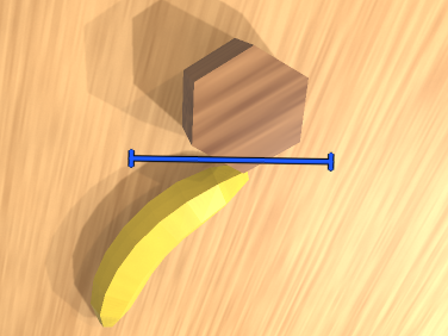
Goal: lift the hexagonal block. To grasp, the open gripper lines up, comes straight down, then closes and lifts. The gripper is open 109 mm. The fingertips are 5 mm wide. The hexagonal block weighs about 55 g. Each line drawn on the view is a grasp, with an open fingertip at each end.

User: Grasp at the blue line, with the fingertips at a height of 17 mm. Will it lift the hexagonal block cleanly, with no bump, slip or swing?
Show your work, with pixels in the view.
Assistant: Open fingertips: [131, 158] and [330, 161]
Way in: clear.
The fingers overlap it by 21 mm from their tips.
They meet a corner or a slope.
That's too steep for friction to hold.
Answer: No
